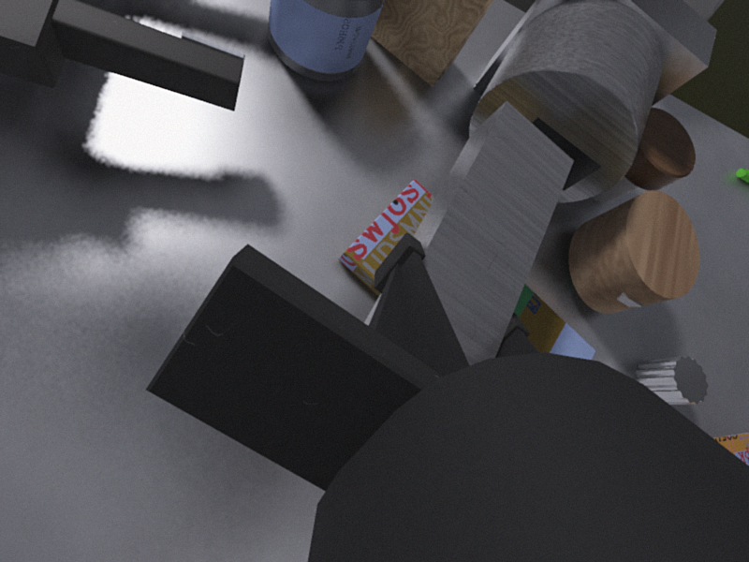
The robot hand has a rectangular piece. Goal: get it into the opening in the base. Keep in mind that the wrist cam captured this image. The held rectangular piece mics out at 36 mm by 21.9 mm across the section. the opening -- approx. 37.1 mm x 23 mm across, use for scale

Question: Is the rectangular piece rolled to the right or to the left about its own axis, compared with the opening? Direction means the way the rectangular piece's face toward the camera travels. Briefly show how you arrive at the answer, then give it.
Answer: Across its tip, its midline runs from [488, 117] to [552, 173]
Matched to the opening, that would run from [486, 119] to [554, 171]
So it's rolled about 4° to the right
Answer: right
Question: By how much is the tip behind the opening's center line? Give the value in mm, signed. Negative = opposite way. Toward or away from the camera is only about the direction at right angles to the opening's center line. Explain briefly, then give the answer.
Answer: Tip at [521, 146], opening at [551, 156]
Gap along the axis ≈ 22.5 mm
Pushed straight in, it lands at [537, 111]
Its miss has a component of 38.2 px toward the viewer
Scale that way ≈ 1.9 px/mm
Offset = 38.2 / 1.9 = 20.1 mm
Answer: -20.1
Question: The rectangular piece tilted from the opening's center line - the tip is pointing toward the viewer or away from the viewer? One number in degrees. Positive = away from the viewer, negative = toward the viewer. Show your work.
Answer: If it were straight, the rectangular piece would be seen about 42° from end-on
It's seen about 42° from end-on
Its tail end leans 42 - 42 = 0°
Answer: 0
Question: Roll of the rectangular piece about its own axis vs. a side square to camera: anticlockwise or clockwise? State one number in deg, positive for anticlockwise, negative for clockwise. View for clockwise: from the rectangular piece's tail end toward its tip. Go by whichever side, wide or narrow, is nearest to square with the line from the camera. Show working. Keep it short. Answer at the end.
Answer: Across its tip, its midline runs from [488, 117] to [552, 173]
Square to the camera, that would run from [480, 130] to [563, 162]
So it's rolled about 24° clockwise
Answer: -24
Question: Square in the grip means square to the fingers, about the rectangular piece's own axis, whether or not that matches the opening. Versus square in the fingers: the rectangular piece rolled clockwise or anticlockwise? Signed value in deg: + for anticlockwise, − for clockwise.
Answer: 0
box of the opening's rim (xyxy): [505, 117, 602, 190]
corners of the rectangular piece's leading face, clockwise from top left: [472, 132], [506, 100], [573, 160], [533, 184]
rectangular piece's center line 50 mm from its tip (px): [476, 238]
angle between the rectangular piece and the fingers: 49°
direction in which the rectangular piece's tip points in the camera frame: [0.46, -0.79, 0.40]
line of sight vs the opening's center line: 42°
